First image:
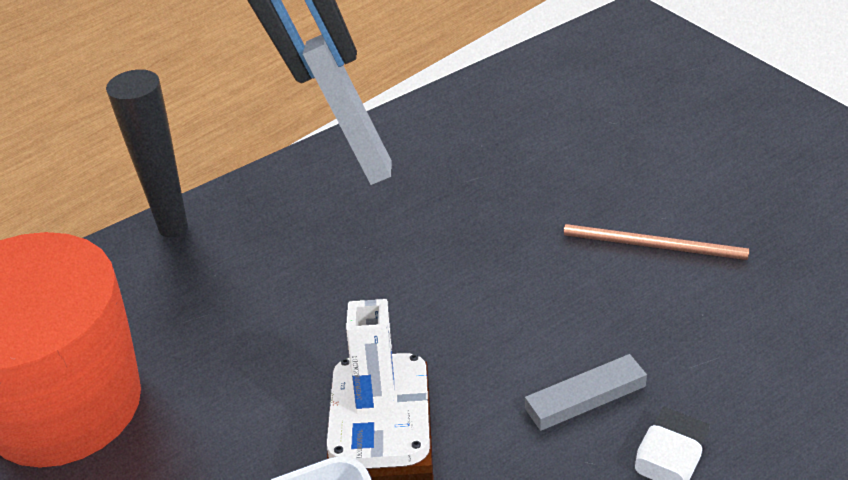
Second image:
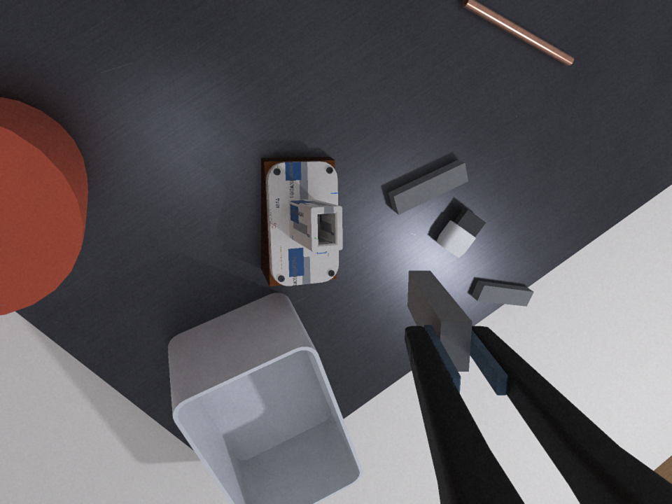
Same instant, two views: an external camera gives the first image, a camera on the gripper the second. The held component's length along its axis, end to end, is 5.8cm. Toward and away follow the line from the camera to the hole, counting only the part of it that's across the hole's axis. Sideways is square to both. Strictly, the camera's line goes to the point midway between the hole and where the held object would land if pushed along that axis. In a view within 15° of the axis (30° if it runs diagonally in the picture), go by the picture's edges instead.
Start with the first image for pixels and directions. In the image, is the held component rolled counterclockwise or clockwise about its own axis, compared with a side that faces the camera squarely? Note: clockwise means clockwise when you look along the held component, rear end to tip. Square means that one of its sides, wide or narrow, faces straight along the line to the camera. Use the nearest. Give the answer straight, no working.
clockwise

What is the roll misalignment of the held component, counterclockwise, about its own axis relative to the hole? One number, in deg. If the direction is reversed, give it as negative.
-1

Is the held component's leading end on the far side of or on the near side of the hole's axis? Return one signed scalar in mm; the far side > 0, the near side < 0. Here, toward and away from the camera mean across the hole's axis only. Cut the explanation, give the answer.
-15.1

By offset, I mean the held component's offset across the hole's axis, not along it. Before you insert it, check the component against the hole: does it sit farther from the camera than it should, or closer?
Closer

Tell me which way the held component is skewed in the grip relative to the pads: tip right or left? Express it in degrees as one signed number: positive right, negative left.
0

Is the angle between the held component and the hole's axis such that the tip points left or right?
right

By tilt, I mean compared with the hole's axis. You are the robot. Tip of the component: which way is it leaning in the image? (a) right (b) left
a

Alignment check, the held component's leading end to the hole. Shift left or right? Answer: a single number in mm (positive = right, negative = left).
-11.5

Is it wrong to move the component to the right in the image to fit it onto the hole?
Yes
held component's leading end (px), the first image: [381, 172]
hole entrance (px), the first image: [367, 314]
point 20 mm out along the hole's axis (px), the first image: [363, 274]
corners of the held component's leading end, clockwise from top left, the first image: [372, 168], [391, 160], [390, 176], [370, 184]
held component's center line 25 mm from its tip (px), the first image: [353, 118]
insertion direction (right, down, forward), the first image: [0.06, 0.88, 0.47]
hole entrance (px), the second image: [327, 229]
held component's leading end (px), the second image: [418, 288]
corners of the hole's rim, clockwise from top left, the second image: [317, 214], [335, 213], [336, 243], [318, 245]
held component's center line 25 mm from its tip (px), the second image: [431, 308]
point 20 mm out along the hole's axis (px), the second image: [340, 235]
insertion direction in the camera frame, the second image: [-0.35, -0.19, 0.92]
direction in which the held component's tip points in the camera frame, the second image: [0.00, -0.21, 0.98]
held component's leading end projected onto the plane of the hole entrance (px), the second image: [349, 253]
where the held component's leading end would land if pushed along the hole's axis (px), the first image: [395, 330]

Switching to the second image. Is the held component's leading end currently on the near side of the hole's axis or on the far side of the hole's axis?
far side
